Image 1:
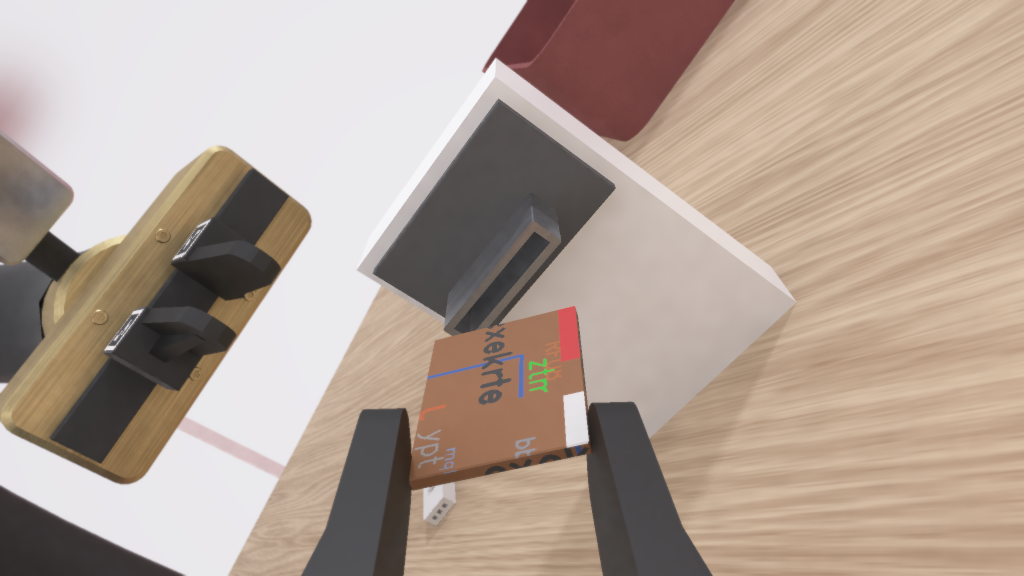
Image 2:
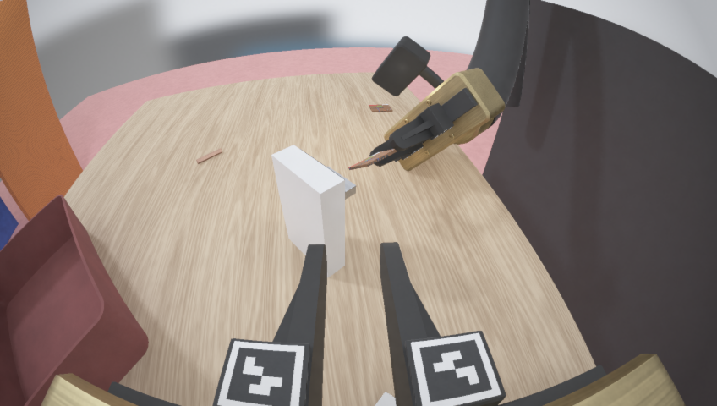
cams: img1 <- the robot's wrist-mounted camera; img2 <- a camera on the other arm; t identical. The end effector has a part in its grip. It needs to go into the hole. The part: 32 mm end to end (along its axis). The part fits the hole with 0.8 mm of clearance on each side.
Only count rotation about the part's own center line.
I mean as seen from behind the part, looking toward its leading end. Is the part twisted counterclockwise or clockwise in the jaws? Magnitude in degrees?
counterclockwise, 17°
